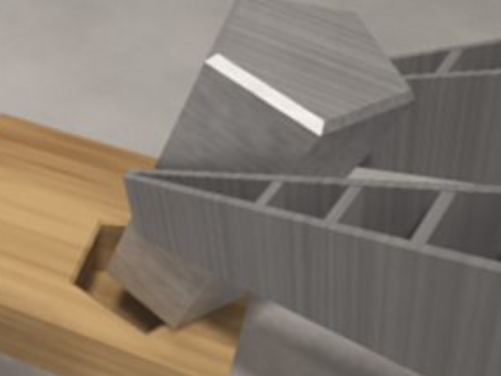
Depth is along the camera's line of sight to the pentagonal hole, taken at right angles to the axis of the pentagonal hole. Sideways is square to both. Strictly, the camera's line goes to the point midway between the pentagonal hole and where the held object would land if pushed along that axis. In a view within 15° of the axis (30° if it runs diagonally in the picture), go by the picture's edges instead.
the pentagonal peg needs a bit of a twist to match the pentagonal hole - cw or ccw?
ccw
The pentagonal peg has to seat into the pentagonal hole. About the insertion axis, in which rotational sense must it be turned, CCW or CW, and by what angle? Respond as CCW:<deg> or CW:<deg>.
CCW:2
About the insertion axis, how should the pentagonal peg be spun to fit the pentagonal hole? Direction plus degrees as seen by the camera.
CCW 2°
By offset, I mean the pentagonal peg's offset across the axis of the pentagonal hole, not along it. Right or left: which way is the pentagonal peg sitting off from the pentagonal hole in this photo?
right
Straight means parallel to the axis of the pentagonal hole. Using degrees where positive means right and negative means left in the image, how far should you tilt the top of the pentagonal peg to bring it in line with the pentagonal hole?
-7°
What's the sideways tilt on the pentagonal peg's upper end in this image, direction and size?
Right, 7°
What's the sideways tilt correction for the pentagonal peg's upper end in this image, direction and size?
Left, 7°
